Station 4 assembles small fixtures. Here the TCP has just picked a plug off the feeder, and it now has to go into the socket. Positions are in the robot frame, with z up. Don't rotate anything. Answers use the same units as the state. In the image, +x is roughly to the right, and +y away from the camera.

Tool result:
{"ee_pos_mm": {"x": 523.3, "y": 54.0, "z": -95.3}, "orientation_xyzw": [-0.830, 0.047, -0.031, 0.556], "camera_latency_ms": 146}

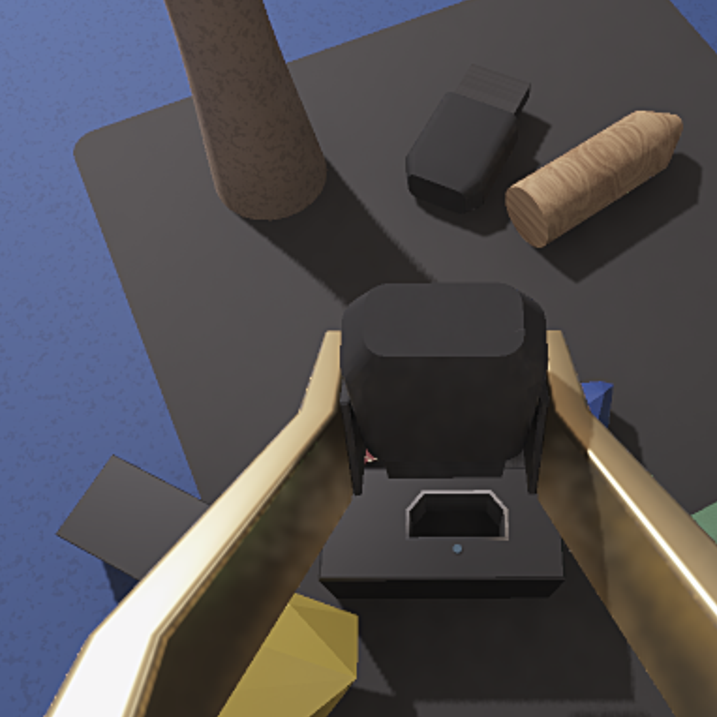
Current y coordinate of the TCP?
54.0
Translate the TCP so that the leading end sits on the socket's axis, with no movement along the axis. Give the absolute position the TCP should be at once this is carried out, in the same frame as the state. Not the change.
{"x": 525.6, "y": 49.0, "z": -95.3}
